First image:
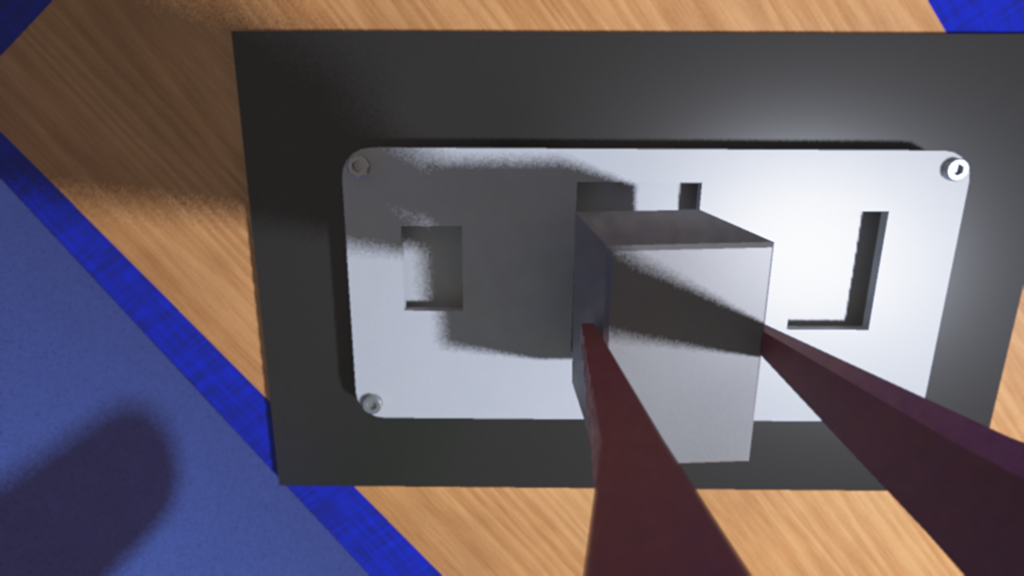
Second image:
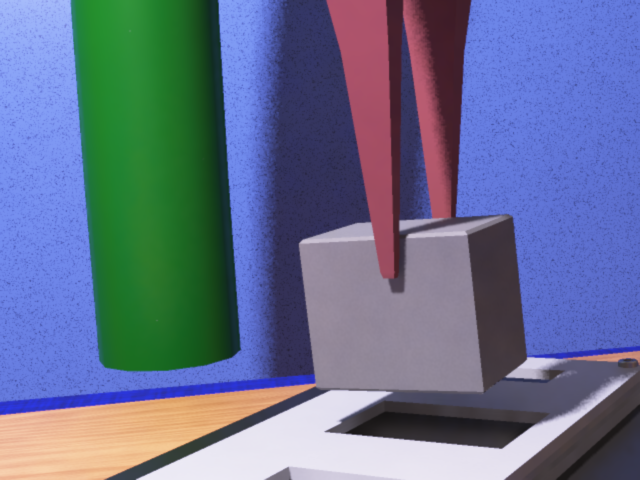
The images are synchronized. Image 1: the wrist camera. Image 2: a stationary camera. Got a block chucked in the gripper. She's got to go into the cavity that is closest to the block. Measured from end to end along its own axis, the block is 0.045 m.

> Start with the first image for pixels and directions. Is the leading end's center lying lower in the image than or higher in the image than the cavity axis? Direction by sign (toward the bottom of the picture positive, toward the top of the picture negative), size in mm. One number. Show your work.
Leading end at [632, 298], cavity at [634, 270]
Gap along the axis ≈ 12.8 mm
Pushed straight in, it lands at [623, 286]
Its miss has a component of 16.4 px toward the bottom of the picture
Scale that way ≈ 3.03 px/mm
Offset = 16.4 / 3.03 = 5.4 mm
=> +5.4
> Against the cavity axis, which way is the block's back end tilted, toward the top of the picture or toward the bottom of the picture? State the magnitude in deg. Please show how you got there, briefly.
Leading end at [632, 298]
30 mm back along its center line: [662, 335]
If it were straight, that would be at [658, 332]
The difference has a component of 3.8 px toward the bottom of the picture
At about 3.84 px/mm, that's 3.8 / 3.84 = 1.0 mm
Its back end leans asin(1.0 / 30) = 2° that way, so its leading end points toward the top of the picture
=> 2° down
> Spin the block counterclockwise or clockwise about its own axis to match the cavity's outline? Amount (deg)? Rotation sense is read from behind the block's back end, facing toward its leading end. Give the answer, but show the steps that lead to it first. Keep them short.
Across its leading end, its midline runs from [576, 299] to [688, 296]
Matched to the cavity, that would run from [576, 298] to [687, 297]
So it's rolled about 1° counterclockwise
=> 1° clockwise
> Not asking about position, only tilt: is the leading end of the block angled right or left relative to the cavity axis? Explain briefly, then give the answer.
Leading end at [632, 298]
30 mm back along its center line: [662, 335]
If it were straight, that would be at [658, 332]
The difference has a component of 5.0 px right
At about 4.06 px/mm, that's 5.0 / 4.06 = 1.2 mm
Its back end leans asin(1.2 / 30) = 2° that way, so its leading end points left
=> Left
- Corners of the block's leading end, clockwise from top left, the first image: [577, 214], [694, 212], [681, 374], [574, 377]
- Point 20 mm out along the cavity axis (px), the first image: [649, 287]
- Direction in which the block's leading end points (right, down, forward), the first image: [-0.03, -0.27, 0.96]
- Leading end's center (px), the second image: [422, 376]
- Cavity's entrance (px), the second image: [437, 422]
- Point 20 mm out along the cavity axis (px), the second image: [433, 355]
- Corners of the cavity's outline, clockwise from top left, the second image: [323, 432], [384, 400], [550, 413], [502, 449]
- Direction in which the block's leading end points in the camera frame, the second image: [0.12, 0.99, 0.11]
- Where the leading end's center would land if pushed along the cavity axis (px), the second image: [425, 418]
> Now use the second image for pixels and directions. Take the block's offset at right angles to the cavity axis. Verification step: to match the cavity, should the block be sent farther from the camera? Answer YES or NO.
NO
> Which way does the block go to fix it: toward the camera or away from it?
Toward the camera, 5.1 mm.
